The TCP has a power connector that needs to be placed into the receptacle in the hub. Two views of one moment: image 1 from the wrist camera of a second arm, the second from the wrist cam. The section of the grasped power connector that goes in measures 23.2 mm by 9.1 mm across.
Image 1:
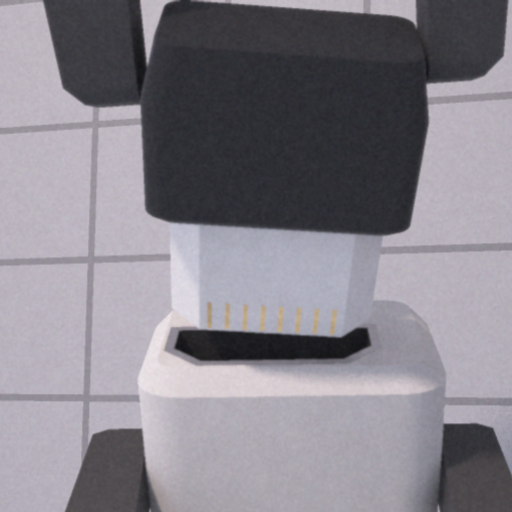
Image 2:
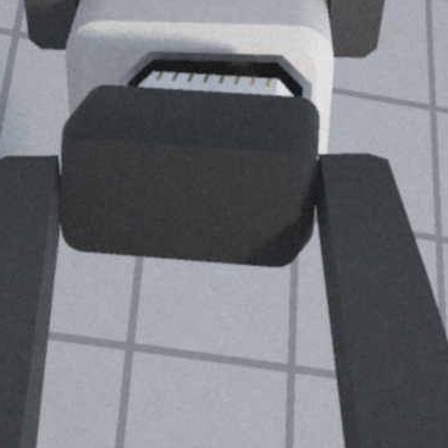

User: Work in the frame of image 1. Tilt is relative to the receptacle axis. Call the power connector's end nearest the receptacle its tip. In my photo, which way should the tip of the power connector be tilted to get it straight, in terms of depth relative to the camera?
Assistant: Toward the camera
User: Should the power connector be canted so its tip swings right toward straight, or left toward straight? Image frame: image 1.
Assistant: Right
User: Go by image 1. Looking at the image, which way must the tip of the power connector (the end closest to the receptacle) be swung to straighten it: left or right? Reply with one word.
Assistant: right
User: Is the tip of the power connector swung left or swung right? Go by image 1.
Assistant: It's swung left.
